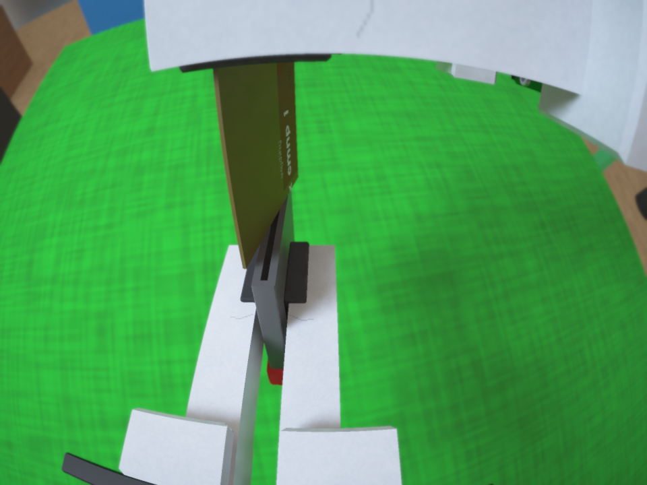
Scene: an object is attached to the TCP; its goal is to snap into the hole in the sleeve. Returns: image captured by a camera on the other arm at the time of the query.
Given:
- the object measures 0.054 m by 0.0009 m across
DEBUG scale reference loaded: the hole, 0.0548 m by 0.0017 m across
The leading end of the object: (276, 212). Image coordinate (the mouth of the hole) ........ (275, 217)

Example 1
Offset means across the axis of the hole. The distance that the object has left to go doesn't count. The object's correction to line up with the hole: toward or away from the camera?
Toward
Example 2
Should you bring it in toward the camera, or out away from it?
In toward the camera
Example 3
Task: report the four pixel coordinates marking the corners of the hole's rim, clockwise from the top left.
(280, 180), (285, 180), (267, 278), (260, 278)
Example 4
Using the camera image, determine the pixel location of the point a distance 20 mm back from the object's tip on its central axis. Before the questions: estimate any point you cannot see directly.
(271, 150)
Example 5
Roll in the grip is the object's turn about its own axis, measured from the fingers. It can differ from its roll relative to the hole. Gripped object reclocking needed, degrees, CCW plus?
+4.2°
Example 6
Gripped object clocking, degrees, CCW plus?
-4.2°
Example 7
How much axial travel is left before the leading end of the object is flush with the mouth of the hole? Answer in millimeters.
0.2 mm
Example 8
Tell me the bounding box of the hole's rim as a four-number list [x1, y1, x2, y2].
[260, 180, 285, 278]
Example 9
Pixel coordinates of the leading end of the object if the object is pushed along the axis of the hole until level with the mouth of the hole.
(276, 213)
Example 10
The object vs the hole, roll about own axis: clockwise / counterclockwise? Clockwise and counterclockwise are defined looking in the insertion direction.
Clockwise
